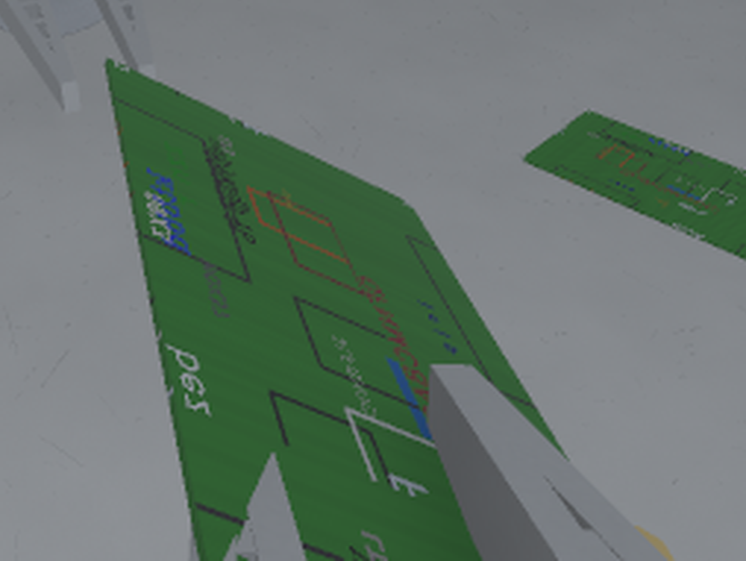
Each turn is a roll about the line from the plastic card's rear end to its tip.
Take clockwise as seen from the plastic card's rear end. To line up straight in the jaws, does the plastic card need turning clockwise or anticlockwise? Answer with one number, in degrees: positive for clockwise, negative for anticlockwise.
-28
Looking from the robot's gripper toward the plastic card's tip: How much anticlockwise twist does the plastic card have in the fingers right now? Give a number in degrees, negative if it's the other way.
-28
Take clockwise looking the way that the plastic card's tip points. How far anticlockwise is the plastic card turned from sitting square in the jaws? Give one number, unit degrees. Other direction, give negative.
-28
